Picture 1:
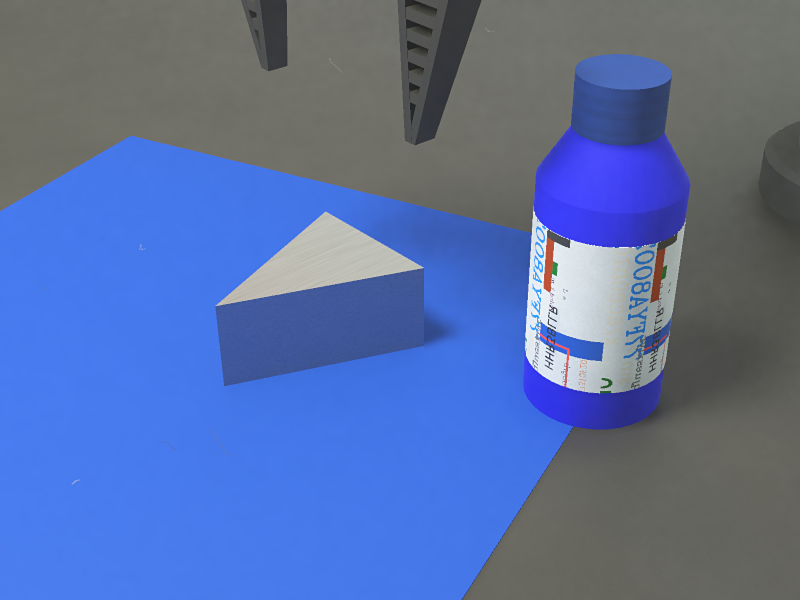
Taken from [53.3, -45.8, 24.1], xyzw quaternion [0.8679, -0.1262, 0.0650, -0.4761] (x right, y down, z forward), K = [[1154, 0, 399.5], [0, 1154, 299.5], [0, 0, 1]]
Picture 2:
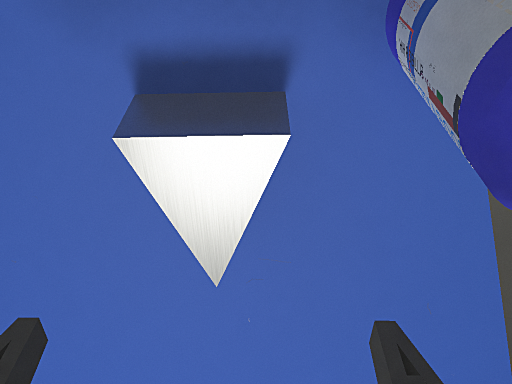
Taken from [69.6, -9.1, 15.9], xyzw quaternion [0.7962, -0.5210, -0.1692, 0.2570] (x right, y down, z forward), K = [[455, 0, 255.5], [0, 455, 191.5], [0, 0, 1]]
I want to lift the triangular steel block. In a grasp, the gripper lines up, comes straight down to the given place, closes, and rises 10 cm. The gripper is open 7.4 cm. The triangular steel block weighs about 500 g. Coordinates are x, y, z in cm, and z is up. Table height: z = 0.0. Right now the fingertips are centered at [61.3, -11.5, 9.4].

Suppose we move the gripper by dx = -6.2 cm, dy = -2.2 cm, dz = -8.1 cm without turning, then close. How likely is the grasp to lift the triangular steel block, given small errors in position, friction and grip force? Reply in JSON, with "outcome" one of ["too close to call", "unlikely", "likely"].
{"outcome": "unlikely"}

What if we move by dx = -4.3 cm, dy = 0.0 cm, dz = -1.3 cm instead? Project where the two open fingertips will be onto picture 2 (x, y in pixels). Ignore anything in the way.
[39, 374] and [286, 376]

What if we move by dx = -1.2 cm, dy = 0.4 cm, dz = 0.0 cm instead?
[17, 354] and [328, 357]
